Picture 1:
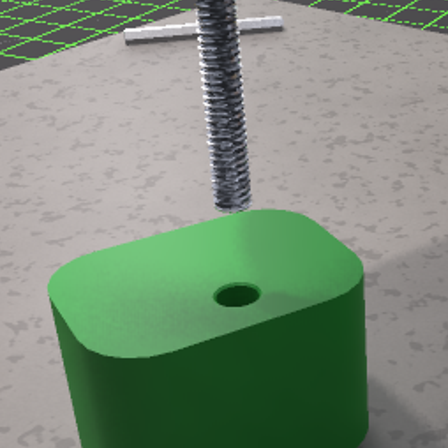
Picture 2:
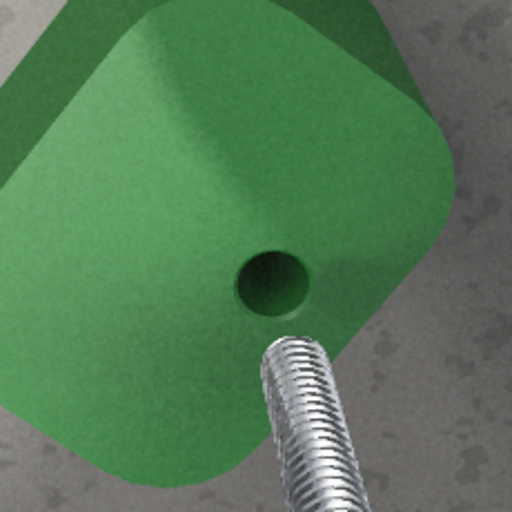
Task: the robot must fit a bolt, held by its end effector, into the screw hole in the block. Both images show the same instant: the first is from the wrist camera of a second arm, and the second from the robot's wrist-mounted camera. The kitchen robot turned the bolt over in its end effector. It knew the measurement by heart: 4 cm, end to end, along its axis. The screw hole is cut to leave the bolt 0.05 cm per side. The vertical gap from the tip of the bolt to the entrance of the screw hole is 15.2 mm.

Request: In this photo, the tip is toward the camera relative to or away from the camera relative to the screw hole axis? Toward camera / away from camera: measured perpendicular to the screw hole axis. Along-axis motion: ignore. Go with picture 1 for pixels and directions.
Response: Away
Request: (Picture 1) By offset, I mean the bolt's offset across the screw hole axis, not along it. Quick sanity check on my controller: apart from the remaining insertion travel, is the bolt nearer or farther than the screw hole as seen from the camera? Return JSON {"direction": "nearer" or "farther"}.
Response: {"direction": "farther"}
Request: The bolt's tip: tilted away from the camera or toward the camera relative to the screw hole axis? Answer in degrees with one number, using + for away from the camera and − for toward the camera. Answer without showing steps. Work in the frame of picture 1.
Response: -1
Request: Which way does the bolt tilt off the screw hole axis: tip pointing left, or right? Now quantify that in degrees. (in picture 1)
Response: 1° left
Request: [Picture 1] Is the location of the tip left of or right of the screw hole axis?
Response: Right
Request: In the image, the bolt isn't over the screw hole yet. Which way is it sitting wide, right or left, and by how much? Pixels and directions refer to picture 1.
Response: Right, 0.8 mm
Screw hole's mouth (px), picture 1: [237, 294]
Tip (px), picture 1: [232, 205]
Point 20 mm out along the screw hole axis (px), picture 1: [225, 180]
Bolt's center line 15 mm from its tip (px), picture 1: [225, 112]
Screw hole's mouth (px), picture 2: [273, 286]
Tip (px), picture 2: [294, 363]
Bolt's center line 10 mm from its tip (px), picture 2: [310, 433]
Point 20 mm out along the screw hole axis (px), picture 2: [300, 411]
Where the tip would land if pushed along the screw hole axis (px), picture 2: [274, 273]
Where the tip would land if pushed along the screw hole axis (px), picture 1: [241, 290]
